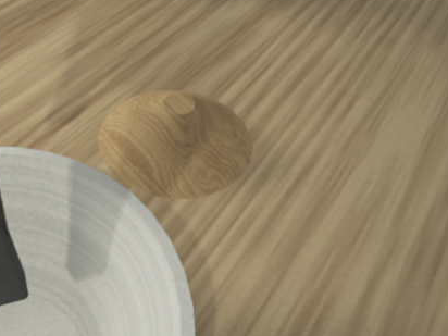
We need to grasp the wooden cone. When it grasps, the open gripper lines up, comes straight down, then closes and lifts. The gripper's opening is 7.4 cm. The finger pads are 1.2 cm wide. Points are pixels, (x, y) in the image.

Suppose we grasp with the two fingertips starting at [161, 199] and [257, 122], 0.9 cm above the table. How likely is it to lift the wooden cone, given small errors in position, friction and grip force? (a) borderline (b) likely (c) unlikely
c
